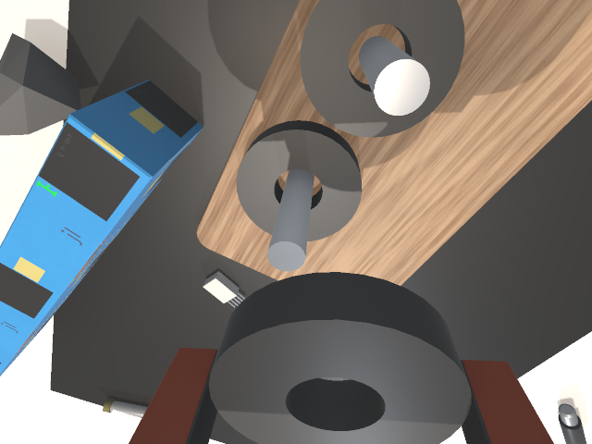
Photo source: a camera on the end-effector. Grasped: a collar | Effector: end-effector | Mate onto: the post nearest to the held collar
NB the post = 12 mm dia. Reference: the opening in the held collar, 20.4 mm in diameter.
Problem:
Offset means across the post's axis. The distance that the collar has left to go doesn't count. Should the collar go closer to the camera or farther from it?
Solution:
Closer

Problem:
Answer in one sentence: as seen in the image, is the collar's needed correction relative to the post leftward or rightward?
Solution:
Its needed correction is leftward.
